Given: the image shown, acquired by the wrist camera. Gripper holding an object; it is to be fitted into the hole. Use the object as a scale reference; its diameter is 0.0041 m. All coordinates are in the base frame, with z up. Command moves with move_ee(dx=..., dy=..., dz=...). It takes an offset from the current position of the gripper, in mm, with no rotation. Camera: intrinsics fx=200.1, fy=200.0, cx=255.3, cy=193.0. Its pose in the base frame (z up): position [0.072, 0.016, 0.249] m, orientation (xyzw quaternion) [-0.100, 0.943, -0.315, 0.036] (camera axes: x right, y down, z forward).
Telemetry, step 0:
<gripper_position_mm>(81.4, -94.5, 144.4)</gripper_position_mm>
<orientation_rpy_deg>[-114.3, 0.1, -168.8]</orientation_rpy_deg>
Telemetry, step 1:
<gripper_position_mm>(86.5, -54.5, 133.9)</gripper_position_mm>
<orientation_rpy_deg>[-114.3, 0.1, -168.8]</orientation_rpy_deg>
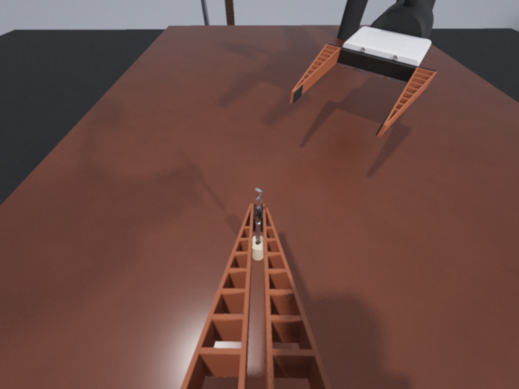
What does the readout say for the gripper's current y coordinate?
-54.5 mm

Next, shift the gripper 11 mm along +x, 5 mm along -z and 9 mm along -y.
move_ee(dx=11.0, dy=-9.0, dz=-5.0)
